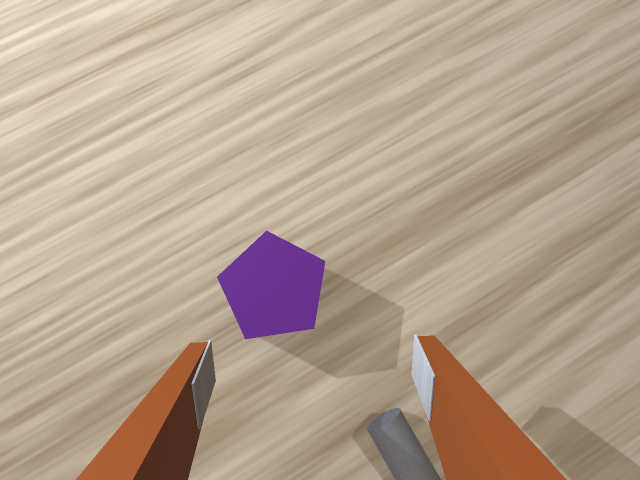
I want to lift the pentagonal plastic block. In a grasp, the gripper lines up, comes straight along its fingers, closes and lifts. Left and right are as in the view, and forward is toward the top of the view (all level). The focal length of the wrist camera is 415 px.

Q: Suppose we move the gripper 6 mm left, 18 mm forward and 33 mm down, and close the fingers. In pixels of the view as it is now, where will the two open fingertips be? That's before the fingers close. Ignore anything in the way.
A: (219, 311) and (381, 307)

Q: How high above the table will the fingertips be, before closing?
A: 23 mm

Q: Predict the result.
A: It's held firmly, and lifts cleanly.

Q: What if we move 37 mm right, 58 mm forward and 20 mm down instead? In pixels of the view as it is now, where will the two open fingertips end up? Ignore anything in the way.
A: (314, 221) and (479, 218)

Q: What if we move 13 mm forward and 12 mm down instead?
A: (222, 324) and (404, 319)
